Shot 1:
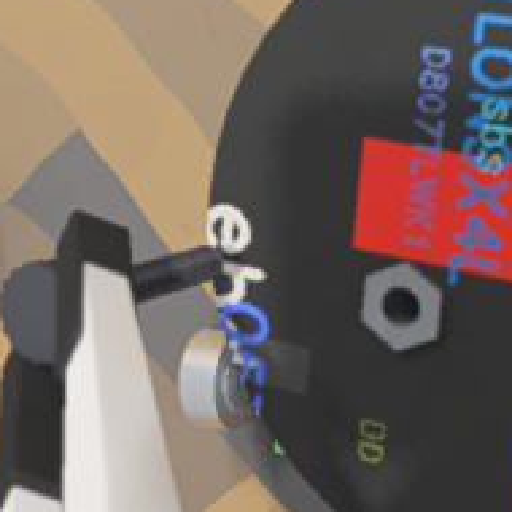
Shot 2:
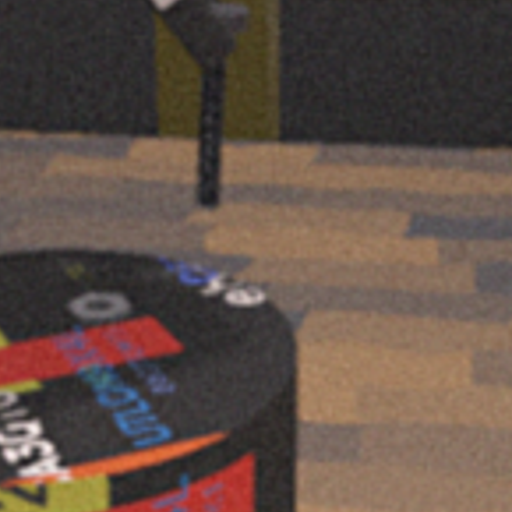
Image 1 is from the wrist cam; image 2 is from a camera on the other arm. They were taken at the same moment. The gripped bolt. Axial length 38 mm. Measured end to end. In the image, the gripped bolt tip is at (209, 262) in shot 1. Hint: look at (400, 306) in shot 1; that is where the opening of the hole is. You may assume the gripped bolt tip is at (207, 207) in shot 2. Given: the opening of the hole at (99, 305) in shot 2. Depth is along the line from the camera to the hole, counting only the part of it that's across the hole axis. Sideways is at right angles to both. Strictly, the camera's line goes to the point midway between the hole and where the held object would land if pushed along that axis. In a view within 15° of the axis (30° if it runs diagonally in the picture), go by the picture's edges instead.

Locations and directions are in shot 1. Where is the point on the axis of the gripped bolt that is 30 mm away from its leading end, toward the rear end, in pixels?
(76, 301)
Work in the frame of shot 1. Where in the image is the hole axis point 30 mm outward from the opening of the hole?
(312, 353)
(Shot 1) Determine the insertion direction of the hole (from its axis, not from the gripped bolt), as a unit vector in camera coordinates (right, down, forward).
[0.55, -0.04, 0.83]
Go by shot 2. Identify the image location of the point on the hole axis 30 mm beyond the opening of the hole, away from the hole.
(90, 157)
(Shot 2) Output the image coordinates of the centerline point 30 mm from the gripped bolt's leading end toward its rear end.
(214, 50)
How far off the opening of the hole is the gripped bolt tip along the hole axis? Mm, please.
18 mm
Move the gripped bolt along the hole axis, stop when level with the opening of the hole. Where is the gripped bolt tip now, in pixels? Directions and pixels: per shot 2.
(209, 295)
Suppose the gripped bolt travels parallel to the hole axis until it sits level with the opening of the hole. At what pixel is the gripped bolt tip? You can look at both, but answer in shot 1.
(268, 241)
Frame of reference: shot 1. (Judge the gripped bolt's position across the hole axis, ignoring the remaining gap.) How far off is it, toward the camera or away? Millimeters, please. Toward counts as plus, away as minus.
-15 mm
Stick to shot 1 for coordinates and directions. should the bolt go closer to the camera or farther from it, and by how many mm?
closer to the camera, 15 mm
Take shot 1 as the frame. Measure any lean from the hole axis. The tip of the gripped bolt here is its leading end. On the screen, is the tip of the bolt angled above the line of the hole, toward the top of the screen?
No
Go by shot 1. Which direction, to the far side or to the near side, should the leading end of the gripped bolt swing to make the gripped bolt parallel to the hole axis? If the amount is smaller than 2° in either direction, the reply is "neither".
far side
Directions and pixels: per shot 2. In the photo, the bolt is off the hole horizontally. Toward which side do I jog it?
The left side
